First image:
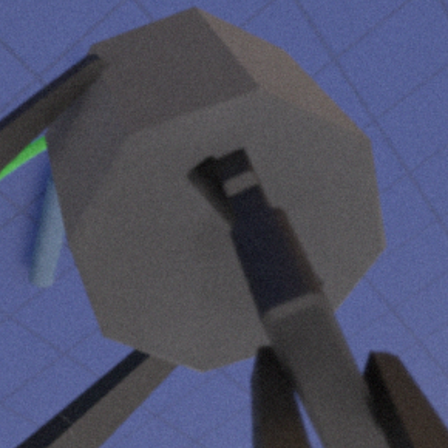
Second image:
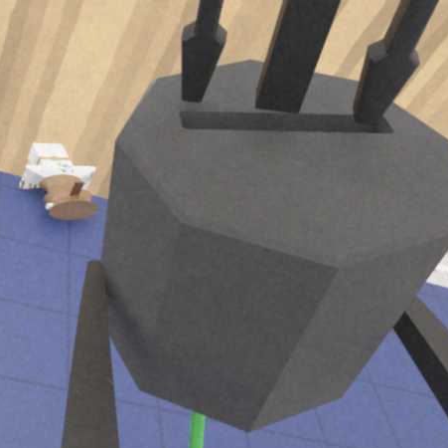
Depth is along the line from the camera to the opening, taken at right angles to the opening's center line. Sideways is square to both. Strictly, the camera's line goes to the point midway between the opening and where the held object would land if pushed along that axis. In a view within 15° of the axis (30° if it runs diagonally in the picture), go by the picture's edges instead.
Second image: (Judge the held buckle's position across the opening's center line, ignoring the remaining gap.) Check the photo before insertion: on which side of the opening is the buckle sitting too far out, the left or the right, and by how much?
The left, 2 mm

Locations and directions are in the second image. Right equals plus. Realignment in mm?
2 mm

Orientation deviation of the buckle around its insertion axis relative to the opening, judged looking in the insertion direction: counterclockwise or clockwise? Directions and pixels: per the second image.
clockwise

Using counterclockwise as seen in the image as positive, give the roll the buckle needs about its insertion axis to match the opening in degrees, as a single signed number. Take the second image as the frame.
13

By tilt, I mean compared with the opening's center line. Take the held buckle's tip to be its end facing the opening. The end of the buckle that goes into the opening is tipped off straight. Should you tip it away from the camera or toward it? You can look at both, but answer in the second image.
toward

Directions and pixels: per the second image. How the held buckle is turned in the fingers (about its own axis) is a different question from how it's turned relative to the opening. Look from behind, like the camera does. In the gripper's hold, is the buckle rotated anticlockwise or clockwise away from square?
It's rotated anticlockwise by 31 degrees.

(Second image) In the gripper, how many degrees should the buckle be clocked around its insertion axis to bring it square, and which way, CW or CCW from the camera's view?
31° CW

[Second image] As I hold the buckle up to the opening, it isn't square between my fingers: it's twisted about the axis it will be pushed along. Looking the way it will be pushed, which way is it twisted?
Counterclockwise
